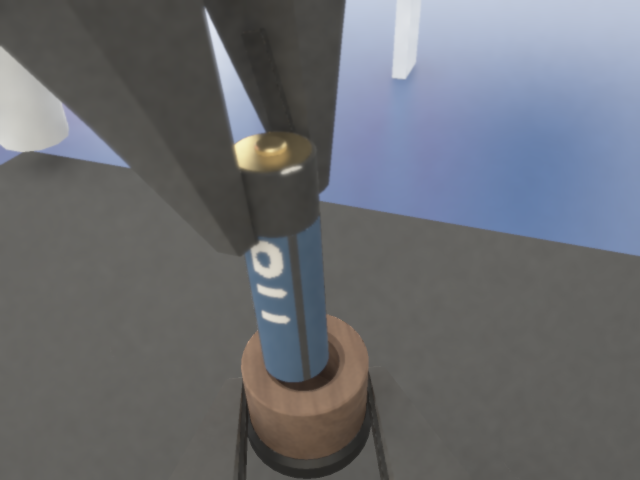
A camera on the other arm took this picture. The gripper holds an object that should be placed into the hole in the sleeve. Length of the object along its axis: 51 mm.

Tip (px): (296, 355)
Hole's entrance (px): (304, 357)
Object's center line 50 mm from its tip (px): (270, 150)
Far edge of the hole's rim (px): (302, 330)
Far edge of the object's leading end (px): (294, 331)
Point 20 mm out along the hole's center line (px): (300, 293)
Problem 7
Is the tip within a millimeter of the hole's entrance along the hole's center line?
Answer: Yes
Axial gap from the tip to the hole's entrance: 0.0009 m
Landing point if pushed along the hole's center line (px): (296, 358)
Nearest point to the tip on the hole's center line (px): (304, 355)
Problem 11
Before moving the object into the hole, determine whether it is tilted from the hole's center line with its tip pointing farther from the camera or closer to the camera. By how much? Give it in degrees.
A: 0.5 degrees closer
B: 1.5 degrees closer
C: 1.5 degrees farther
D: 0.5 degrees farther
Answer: B
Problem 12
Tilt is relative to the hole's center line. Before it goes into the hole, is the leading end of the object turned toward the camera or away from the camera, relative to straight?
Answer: toward
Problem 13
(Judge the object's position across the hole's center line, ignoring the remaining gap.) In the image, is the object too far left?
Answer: Yes
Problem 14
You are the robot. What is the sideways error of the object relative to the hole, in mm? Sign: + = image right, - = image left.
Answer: -1.9 mm
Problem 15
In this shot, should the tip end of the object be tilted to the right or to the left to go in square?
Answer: It should be tilted to the left.
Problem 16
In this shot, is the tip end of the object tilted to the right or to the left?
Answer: It's tilted to the right.
